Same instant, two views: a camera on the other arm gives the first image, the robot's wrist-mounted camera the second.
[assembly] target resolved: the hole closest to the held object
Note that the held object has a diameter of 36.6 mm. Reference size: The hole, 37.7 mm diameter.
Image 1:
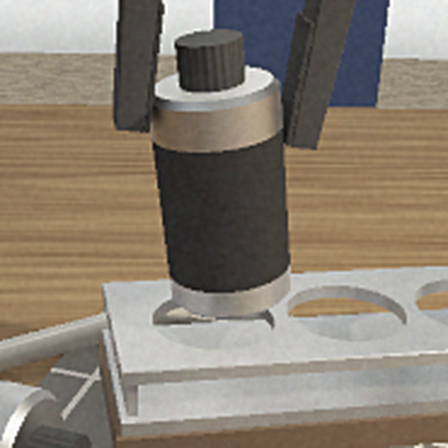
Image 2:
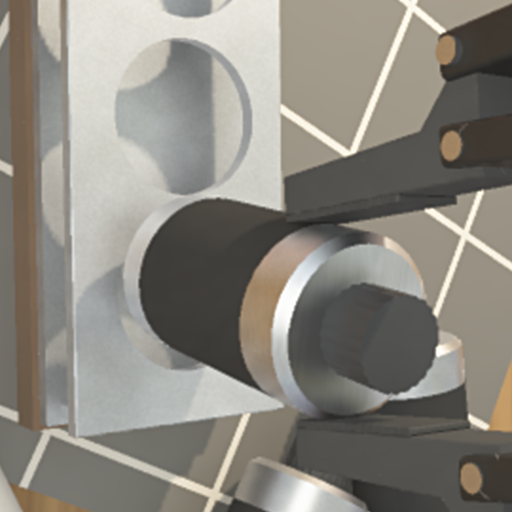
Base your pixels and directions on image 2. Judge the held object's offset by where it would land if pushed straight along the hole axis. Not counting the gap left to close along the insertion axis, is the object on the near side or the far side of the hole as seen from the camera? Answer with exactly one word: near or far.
near

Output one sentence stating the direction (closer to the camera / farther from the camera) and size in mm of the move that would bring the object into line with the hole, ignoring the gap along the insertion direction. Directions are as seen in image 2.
Move it 4.0 mm farther from the camera.

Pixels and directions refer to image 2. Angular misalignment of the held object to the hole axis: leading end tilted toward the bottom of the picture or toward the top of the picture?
up

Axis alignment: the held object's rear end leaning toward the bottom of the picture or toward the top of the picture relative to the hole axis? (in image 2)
down

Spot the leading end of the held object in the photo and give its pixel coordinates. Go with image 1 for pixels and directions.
(231, 293)

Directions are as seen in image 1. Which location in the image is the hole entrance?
(213, 319)

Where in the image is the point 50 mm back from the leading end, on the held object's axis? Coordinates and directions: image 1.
(217, 134)

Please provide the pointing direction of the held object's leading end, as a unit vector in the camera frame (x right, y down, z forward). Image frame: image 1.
[0.10, 0.85, 0.52]

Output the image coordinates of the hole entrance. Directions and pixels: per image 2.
(189, 293)

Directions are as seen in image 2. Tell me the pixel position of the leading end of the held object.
(191, 270)

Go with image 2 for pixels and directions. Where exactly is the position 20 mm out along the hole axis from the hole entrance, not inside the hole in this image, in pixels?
(232, 298)

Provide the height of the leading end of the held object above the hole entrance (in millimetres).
7.0 mm

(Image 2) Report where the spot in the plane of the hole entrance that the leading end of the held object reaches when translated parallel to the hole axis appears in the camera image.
(176, 269)

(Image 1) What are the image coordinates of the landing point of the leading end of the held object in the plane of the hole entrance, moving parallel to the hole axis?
(230, 313)
